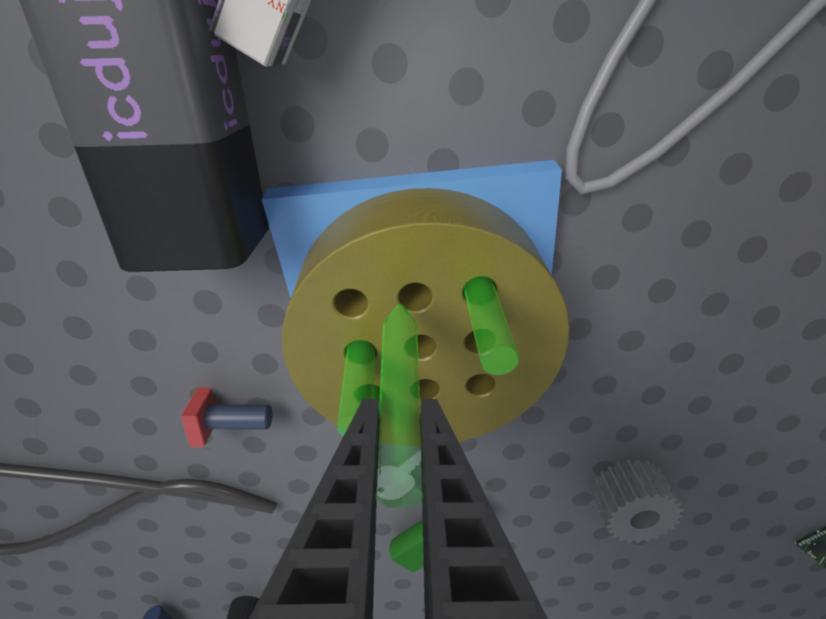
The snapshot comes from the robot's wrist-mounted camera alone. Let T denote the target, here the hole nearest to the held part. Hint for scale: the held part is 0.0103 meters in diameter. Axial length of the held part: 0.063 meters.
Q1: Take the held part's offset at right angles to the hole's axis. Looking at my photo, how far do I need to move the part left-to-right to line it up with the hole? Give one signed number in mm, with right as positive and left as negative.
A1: +5.1 mm
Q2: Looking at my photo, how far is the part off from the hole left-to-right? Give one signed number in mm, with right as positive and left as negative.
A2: -5.1 mm
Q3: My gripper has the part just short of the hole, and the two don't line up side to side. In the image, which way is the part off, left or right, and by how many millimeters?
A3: Left, 5.1 mm
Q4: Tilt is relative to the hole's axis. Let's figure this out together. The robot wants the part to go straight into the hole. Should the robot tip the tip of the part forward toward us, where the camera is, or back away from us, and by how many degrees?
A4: Back away from us, 5 degrees.
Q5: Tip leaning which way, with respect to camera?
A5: Toward the camera.
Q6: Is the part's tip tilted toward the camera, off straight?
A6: Yes.
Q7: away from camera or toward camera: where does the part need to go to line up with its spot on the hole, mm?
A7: away from camera, 1.9 mm
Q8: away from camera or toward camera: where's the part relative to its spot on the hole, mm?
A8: toward camera, 1.9 mm
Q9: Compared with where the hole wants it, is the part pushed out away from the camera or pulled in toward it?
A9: Pulled in
